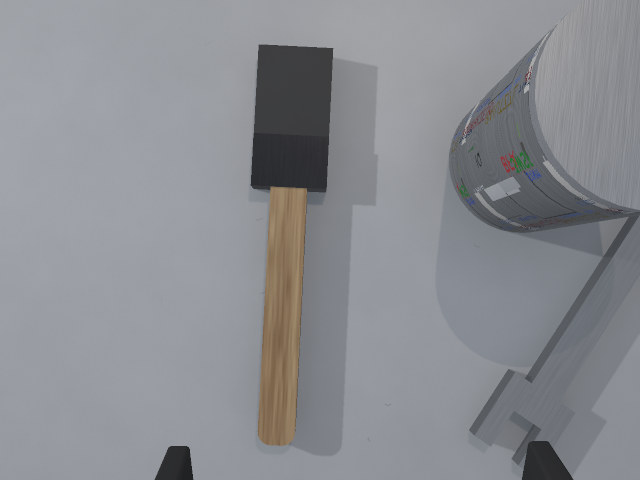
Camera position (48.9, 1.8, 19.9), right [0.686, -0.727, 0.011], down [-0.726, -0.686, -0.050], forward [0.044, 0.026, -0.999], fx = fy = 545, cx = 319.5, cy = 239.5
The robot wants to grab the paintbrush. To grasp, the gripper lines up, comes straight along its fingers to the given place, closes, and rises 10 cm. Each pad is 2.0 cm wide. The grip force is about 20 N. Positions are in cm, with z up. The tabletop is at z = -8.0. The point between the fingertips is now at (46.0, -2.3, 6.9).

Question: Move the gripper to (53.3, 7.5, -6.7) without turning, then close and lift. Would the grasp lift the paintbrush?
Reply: Yes.

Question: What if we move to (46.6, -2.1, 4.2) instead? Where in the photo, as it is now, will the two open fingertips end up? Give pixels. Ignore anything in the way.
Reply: (223, 424) and (493, 420)
